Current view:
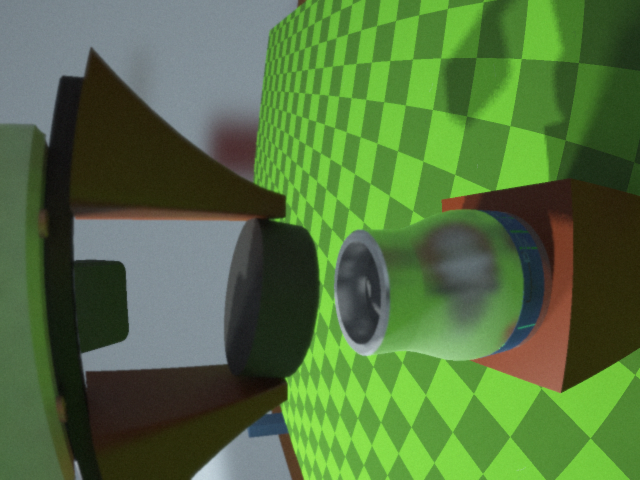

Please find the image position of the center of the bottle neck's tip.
[356, 292]
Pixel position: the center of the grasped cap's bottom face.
[287, 301]
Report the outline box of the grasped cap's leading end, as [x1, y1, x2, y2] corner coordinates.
[264, 226, 320, 377]
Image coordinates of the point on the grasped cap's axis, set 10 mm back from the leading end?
[248, 296]
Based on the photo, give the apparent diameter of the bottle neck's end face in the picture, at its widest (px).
121 px
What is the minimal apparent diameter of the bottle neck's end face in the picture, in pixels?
51 px
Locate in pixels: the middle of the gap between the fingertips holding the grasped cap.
[270, 297]
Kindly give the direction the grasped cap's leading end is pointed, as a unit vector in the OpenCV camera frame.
[0.90, 0.16, 0.40]
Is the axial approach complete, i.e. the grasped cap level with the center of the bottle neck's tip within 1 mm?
No
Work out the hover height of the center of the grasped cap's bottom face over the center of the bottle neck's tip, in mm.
18 mm
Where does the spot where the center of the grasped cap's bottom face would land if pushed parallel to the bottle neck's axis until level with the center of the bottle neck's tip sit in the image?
[353, 297]
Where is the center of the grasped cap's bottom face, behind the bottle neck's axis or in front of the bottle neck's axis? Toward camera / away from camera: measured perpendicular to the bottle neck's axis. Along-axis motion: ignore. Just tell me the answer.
Behind
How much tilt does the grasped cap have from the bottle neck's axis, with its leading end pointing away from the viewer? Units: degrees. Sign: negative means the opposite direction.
6.3
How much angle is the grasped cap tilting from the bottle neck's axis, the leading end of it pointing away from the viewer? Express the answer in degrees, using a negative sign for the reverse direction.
6.3
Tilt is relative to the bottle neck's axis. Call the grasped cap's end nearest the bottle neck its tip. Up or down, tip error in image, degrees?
Down 8.5°
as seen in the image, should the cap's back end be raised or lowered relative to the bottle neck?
it should be lowered.
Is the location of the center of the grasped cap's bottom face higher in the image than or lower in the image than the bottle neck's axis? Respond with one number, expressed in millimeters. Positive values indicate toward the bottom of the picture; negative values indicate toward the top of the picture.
1
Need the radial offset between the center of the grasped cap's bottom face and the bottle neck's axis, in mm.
2 mm
